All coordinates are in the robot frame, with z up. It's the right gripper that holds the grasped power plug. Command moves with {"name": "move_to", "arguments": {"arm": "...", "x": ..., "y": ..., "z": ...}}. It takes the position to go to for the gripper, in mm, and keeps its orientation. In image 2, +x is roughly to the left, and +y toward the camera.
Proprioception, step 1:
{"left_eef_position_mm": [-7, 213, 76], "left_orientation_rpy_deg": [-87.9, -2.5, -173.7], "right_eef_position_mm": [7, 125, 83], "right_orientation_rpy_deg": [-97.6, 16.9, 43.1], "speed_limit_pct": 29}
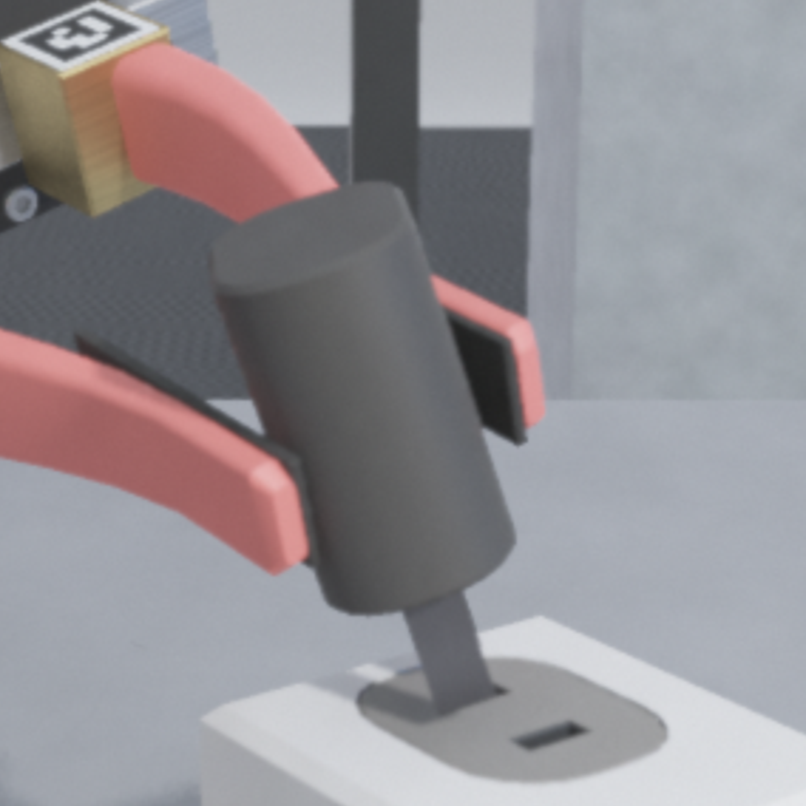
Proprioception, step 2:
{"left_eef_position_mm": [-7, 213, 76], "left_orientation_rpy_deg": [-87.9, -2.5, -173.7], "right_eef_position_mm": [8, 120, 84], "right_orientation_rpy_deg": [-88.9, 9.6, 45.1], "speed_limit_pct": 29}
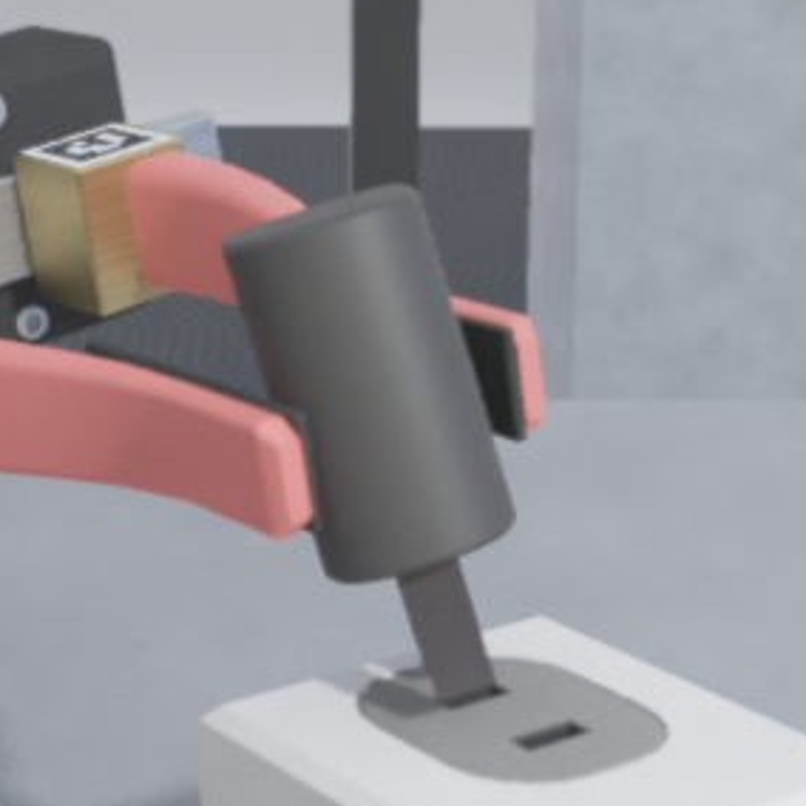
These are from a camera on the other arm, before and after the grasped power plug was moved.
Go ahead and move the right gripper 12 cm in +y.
{"name": "move_to", "arguments": {"arm": "right", "x": 8, "y": 240, "z": 84}}

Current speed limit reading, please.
29%
